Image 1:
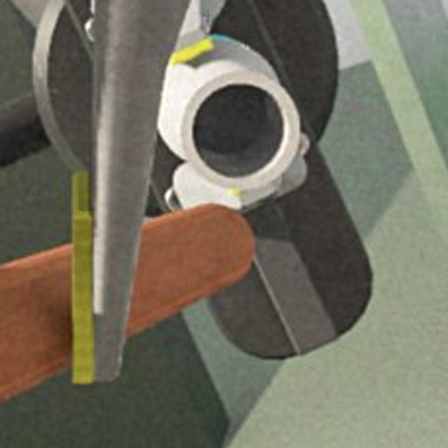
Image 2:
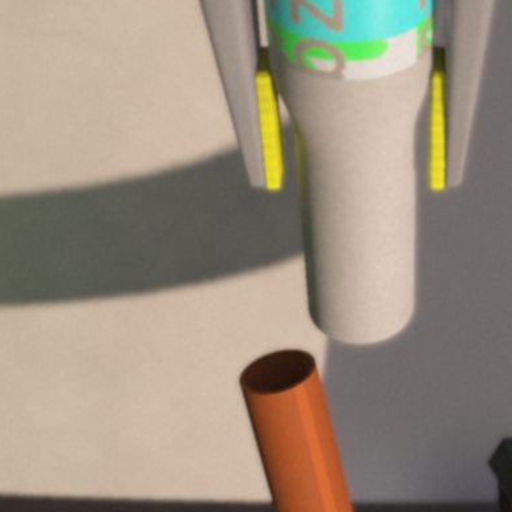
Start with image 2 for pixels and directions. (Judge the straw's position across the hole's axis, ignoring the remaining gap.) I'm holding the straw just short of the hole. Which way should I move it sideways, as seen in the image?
Right.
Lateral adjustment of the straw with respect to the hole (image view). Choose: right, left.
Right
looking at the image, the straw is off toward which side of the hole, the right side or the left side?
the left side
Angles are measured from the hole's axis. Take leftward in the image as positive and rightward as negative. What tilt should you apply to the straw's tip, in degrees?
-8°
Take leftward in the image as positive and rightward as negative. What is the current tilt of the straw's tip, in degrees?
8°
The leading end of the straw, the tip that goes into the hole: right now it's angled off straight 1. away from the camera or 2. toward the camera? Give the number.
1
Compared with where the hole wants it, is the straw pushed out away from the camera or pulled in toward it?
Pulled in
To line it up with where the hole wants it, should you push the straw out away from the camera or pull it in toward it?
Push out
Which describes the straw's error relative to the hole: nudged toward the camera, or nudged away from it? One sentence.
It's nudged toward the camera.
